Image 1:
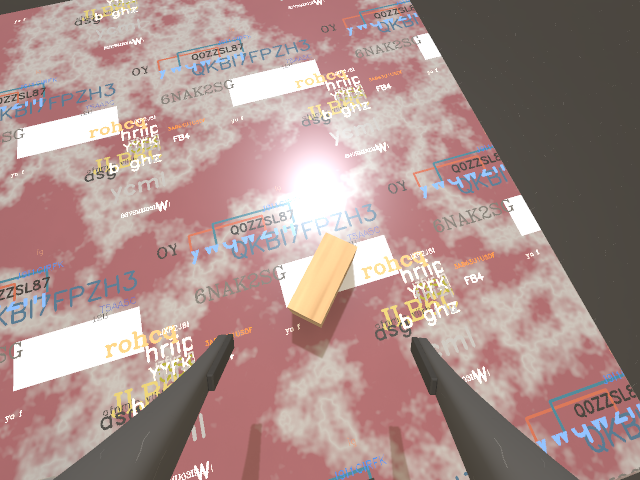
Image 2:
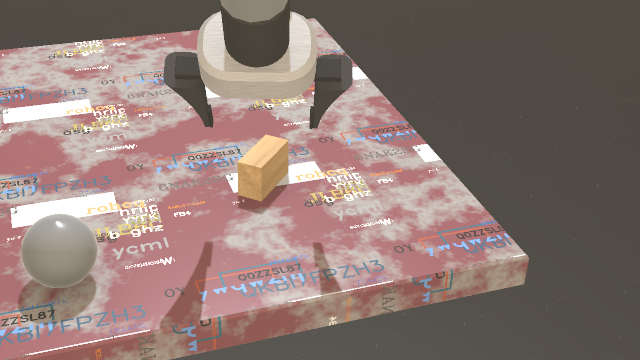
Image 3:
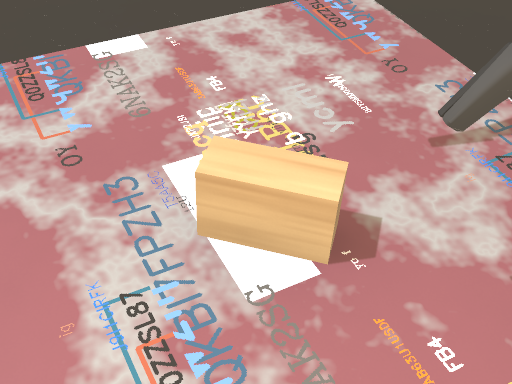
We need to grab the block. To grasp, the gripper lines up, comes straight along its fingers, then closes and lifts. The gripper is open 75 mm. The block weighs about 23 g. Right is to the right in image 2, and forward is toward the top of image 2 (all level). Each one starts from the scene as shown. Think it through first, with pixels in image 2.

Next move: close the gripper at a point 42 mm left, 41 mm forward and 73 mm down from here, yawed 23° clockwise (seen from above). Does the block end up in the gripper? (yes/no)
Open fingertips: [177, 166] and [255, 184]
Their height above the table: 6 mm
Way in: a finger hits the block at [250, 169].
Answer: no

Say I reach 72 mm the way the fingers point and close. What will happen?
Open fingertips: [219, 161] and [307, 162]
Their height above the table: 20 mm
Way in: clear.
The fingers overlap it by 18 mm from their tips.
Width at the pads: 30 mm
Once gripped, the pads press on it head-on.
Weight: about 23 g
Center of mass: [263, 167]
The pads can hold that.
Answer: It's held firmly, and lifts cleanly.

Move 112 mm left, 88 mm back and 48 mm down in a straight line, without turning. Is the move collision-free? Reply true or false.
Path of the gripper's tip: [261, 124] to [100, 237]
Height above the table: 79 mm to 31 mm
After 122 mm, a finger hits the ball at [71, 216].
Answer: false

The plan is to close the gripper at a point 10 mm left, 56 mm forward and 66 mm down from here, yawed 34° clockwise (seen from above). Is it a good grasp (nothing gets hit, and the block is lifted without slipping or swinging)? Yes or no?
Open fingertips: [221, 147] and [289, 173]
Their height above the table: 14 mm
Way in: clear.
The fingers overlap it by 26 mm from their tips.
Width at the pads: 21 mm
Once gripped, the pads press on it head-on.
Weight: about 23 g
Center of mass: [263, 167]
The pads can hold that.
Answer: Yes

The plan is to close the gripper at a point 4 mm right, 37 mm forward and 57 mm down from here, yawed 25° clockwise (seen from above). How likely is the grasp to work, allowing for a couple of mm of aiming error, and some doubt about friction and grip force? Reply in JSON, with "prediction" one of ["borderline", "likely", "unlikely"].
Open fingertips: [230, 153] and [308, 173]
Their height above the table: 22 mm
Way in: clear.
The fingers overlap it by 16 mm from their tips.
Width at the pads: 21 mm
Once gripped, the pads press on it head-on.
Weight: about 23 g
Center of mass: [263, 167]
The pads can hold that.
Answer: {"prediction": "likely"}
